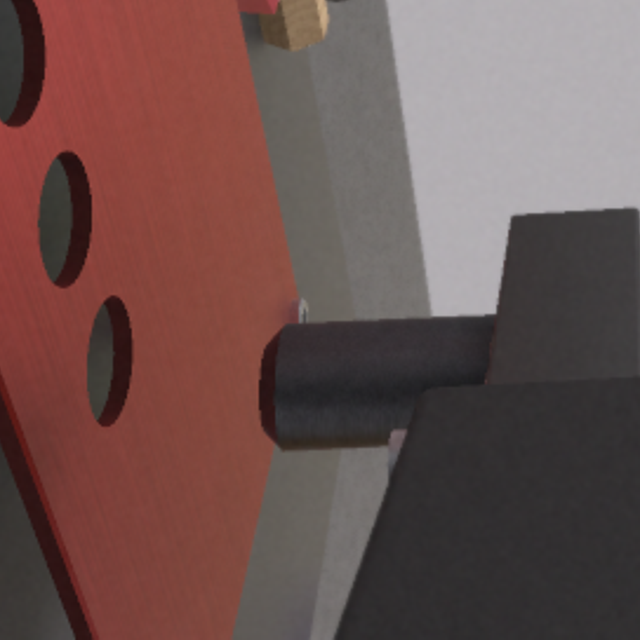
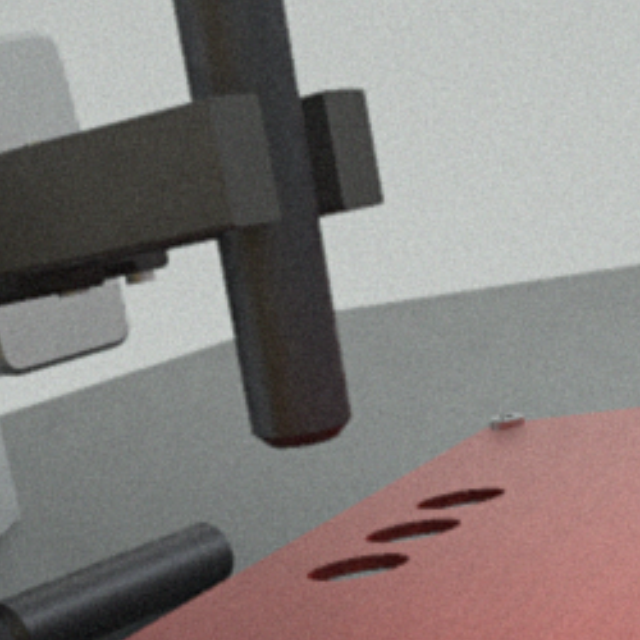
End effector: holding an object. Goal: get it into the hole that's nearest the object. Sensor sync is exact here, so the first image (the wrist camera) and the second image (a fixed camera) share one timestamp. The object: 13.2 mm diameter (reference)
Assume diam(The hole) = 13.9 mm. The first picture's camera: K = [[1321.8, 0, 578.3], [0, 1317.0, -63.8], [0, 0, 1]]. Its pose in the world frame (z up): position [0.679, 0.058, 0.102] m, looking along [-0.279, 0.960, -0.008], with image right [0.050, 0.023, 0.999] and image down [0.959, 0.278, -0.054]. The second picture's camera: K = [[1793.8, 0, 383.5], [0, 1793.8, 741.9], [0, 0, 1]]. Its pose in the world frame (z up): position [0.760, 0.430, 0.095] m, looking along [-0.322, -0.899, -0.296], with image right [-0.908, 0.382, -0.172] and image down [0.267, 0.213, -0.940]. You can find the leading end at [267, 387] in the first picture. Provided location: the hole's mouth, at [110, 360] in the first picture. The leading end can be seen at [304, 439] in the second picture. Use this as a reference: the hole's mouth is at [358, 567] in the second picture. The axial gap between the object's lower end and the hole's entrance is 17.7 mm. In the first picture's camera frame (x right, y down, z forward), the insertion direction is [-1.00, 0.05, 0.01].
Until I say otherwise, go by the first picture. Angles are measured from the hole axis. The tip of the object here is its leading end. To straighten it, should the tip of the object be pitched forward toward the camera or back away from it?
The tip should be pitched back away from the camera.
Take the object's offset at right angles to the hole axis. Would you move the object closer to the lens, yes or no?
No
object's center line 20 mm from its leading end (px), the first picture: [452, 378]
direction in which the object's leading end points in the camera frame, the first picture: [-1.00, 0.03, -0.05]
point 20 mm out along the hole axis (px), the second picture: [331, 417]
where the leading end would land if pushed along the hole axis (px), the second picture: [329, 572]
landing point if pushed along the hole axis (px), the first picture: [104, 395]
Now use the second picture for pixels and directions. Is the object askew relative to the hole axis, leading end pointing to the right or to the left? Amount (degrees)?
left, 1 degree
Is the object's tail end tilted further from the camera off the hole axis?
no
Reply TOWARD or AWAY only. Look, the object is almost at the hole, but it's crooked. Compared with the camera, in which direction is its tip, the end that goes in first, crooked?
AWAY
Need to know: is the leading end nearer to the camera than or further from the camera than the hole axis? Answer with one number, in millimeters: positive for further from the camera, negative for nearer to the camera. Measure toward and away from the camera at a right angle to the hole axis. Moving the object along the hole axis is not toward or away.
0
